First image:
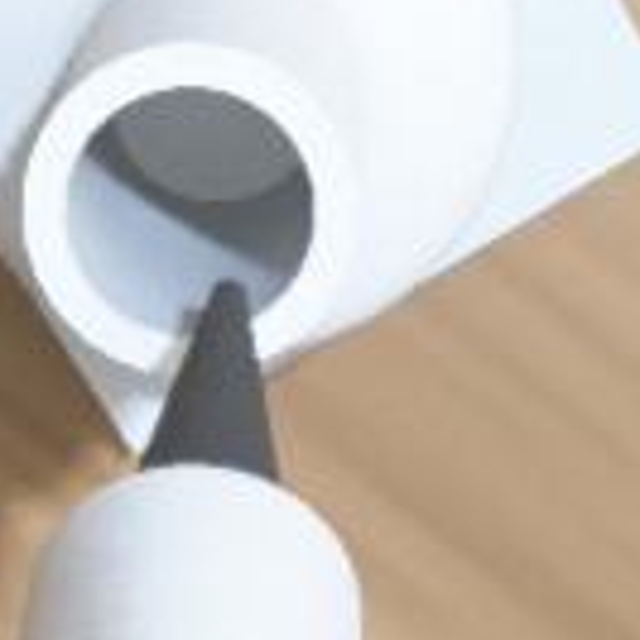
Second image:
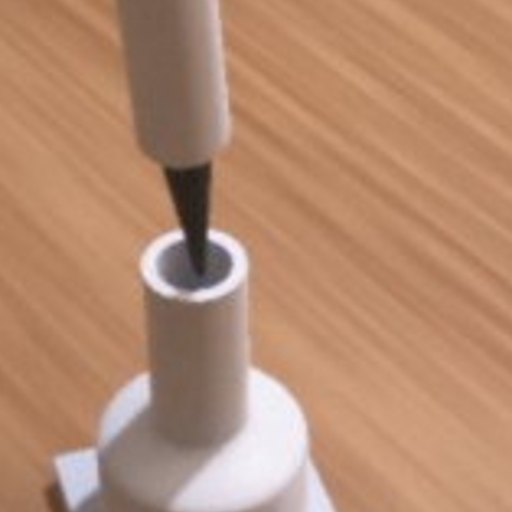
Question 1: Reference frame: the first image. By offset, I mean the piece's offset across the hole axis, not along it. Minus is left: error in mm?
2.1 mm
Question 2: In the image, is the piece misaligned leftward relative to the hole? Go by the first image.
No
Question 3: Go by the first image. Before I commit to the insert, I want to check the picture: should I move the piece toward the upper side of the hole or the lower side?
Move it toward the upper side in the picture.
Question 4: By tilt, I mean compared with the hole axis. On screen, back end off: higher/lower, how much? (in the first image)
Lower, 10°
